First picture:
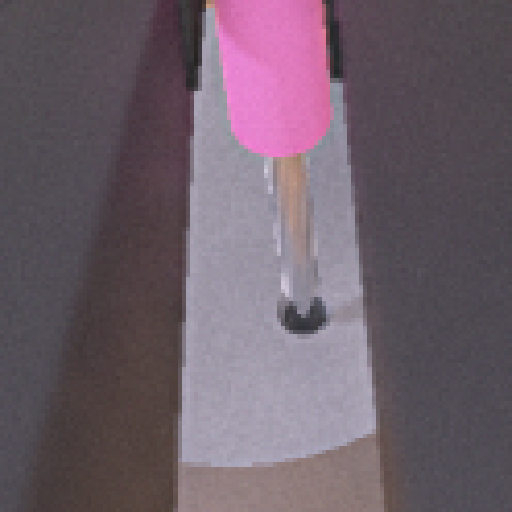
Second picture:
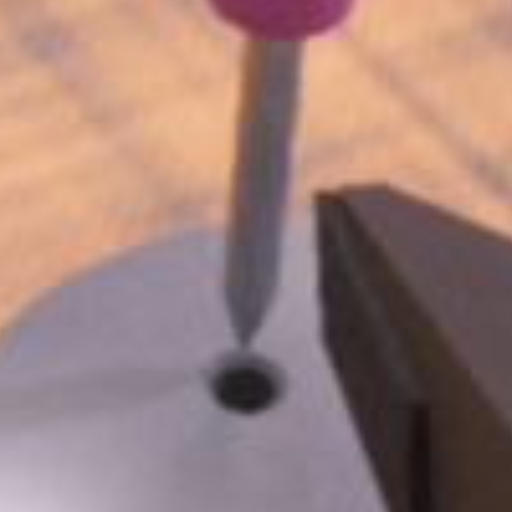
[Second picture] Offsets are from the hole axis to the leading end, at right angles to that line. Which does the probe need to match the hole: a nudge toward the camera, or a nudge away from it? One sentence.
It needs a nudge toward the camera.

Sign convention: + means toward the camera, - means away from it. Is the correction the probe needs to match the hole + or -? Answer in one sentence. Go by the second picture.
The correction is +.

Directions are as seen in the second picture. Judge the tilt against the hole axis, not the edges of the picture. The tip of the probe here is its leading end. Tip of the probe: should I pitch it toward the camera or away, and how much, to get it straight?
Toward, 2°

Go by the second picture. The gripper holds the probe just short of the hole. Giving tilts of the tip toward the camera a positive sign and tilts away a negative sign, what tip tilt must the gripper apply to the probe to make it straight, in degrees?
+2°

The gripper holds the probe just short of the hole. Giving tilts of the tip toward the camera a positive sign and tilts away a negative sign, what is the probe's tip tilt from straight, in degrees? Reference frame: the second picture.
-2°
